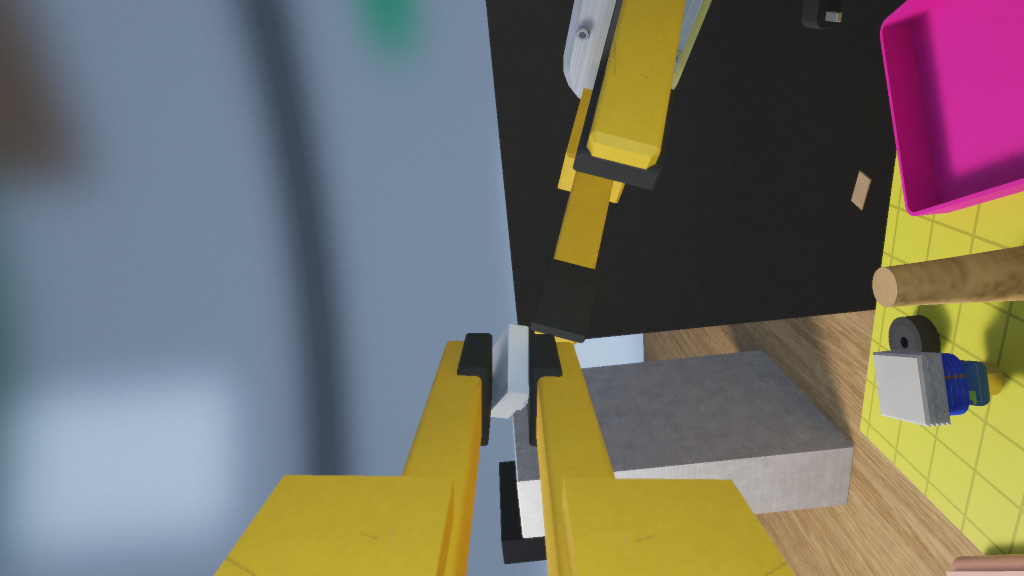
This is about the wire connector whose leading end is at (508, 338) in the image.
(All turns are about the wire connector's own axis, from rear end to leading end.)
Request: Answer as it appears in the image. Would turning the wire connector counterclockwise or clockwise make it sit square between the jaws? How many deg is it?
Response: counterclockwise, 16.5°

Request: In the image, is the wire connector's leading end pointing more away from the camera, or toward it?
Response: away
